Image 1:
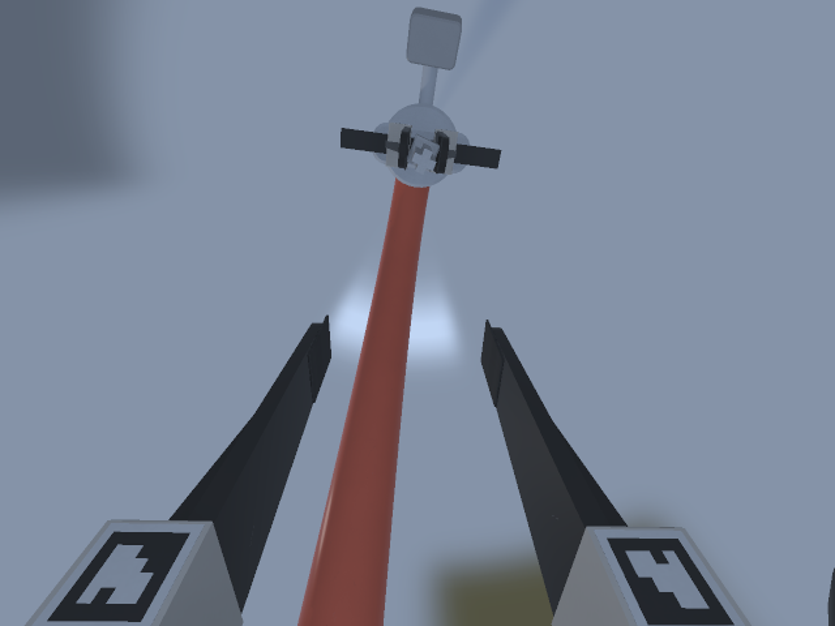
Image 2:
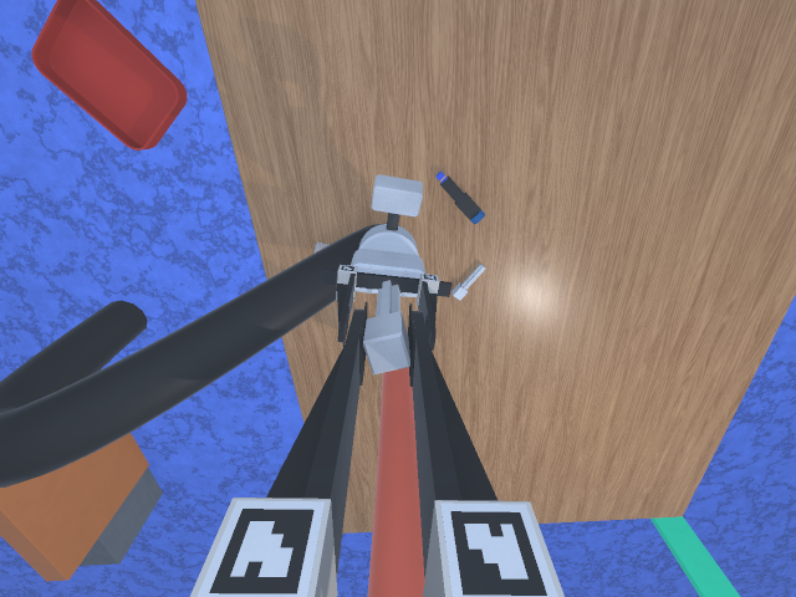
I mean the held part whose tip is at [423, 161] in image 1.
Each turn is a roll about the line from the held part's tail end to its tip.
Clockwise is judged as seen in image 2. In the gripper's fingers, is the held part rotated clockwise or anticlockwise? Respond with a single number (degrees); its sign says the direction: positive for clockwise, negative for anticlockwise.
-16

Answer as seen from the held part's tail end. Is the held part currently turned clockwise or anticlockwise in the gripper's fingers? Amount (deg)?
anticlockwise, 16 degrees

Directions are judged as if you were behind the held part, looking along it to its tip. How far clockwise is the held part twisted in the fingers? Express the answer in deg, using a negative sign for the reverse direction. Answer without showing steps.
-16
